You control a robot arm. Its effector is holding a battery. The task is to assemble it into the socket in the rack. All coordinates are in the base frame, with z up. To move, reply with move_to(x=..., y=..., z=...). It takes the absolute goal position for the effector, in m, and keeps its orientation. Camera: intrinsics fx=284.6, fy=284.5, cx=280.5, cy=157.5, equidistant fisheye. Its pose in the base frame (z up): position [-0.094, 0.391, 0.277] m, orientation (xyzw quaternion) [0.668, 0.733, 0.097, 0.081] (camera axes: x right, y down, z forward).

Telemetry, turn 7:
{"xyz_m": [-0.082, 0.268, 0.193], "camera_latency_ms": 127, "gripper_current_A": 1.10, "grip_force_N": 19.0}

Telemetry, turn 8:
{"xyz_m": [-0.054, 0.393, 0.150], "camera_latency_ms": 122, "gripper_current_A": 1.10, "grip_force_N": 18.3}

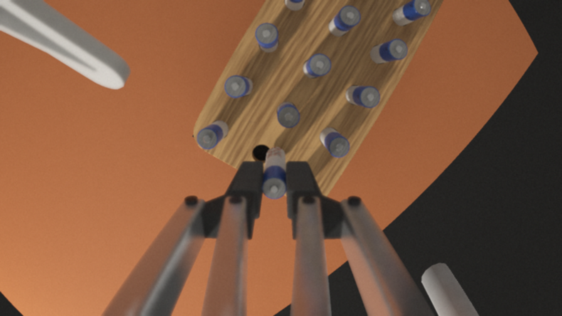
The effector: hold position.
move_to(x=-0.054, y=0.393, z=0.150)

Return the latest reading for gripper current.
1.10 A

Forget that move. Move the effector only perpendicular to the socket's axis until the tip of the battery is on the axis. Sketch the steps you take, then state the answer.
Now at [-0.054, 0.393, 0.150]
Move by [0.001, -0.008, 0.000]
x: -0.054 + 0.001 = -0.053
y: 0.393 - 0.008 = 0.385
z: 0.150 + 0.000 = 0.150
=> move_to(x=-0.053, y=0.385, z=0.150)
